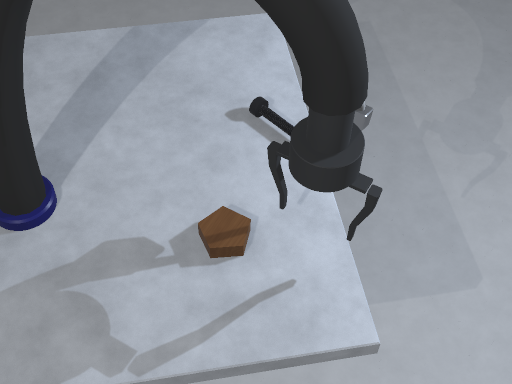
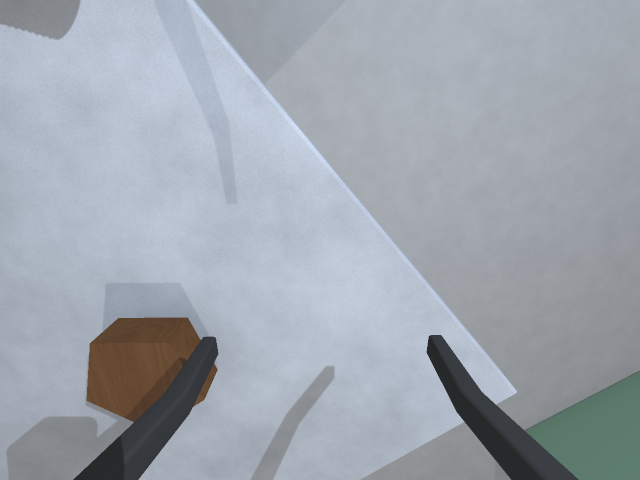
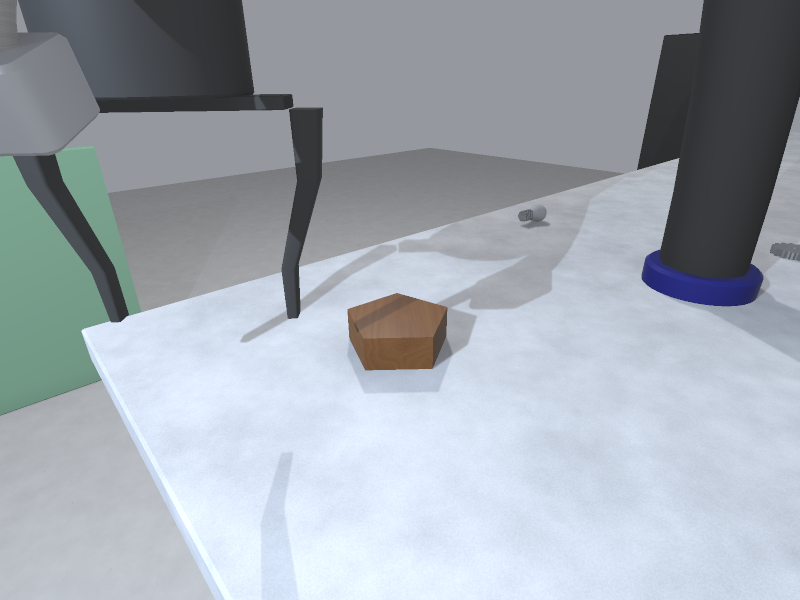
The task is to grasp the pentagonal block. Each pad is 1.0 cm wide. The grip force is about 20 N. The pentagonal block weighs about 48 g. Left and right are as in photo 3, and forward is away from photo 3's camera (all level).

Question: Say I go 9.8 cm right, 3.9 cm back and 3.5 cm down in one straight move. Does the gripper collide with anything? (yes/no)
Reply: no
